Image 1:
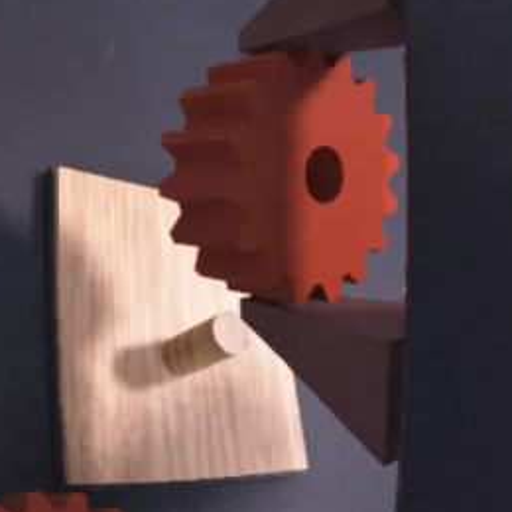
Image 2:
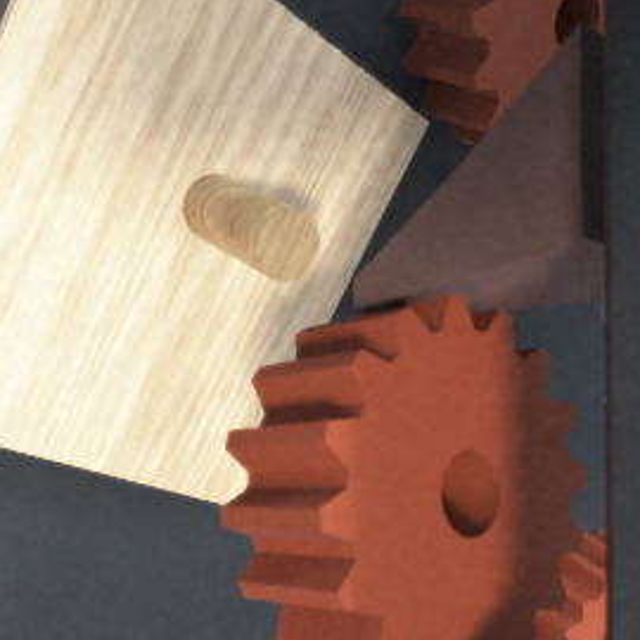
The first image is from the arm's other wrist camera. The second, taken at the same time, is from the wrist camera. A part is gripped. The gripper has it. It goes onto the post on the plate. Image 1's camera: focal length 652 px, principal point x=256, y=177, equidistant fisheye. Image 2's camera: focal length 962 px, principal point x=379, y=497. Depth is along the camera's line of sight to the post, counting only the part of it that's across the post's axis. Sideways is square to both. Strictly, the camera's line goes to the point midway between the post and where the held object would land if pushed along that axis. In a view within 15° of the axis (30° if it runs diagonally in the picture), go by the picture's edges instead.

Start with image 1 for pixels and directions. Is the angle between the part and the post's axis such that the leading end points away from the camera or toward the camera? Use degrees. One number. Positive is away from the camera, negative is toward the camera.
10
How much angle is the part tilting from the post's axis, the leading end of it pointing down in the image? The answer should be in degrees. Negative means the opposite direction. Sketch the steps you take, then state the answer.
Leading end at x=255, y=175
10 mm back along its center line: x=288, y=174
If it were straight, that would be at x=285, y=153
The difference has a component of 20.5 px down in the image
At about 4.85 px/mm, that's 20.5 / 4.85 = 4.2 mm
Its rear end leans asin(4.2 / 10) = 25° that way, so its leading end points up in the image
Answer: -25
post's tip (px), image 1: x=232, y=332
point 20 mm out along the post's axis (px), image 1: x=287, y=306
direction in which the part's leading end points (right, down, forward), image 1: [-0.68, 0.00, 0.73]
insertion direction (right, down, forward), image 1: [-0.62, 0.45, 0.64]
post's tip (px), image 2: x=289, y=246
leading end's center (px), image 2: x=368, y=494
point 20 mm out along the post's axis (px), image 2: x=366, y=286
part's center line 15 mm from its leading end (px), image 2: x=444, y=494
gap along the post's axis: 28.3 mm
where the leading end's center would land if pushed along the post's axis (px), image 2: x=267, y=417
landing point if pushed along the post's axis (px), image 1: x=183, y=227
